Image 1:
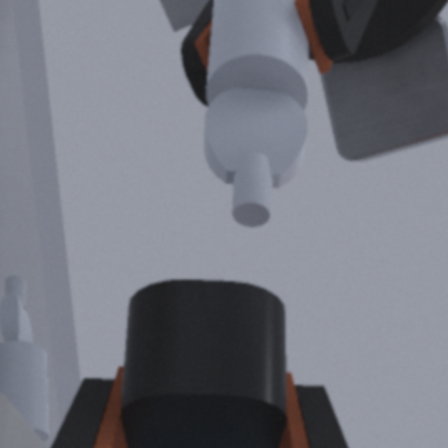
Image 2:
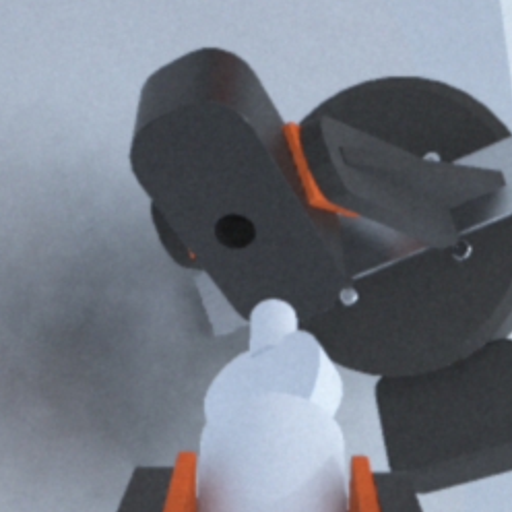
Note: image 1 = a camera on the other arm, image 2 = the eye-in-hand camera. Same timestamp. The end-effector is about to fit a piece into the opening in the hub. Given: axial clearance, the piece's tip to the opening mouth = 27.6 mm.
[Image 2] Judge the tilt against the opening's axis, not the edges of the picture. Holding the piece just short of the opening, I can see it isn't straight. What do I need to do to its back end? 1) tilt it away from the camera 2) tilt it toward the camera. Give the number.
1
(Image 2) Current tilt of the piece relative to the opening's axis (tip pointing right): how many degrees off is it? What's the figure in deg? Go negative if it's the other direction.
0
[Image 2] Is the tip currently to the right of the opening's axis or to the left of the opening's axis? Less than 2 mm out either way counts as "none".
Right
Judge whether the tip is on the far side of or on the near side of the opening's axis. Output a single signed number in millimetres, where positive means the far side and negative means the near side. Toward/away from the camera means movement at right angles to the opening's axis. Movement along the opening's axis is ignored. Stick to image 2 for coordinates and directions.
-5.7
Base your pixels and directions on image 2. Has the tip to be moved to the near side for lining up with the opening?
No
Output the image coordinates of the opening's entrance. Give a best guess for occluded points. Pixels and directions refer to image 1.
(194, 357)
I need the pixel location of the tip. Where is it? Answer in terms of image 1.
(251, 215)
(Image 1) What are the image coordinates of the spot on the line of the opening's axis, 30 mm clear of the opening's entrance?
(200, 196)
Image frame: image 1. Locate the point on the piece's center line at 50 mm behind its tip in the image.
(261, 10)
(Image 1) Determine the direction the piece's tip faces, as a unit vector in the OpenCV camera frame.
[-0.04, 0.90, -0.43]
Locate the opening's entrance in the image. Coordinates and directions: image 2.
(235, 231)
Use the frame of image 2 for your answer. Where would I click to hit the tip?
(273, 317)
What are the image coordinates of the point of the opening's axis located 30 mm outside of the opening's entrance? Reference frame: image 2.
(228, 353)
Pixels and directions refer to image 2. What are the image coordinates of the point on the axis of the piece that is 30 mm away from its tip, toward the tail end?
(272, 461)
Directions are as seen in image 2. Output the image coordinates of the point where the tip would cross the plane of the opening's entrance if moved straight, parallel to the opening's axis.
(275, 205)
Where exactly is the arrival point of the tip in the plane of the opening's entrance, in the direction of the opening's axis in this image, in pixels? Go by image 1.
(250, 362)
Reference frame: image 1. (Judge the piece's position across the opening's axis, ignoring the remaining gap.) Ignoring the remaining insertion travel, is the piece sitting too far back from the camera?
Yes.
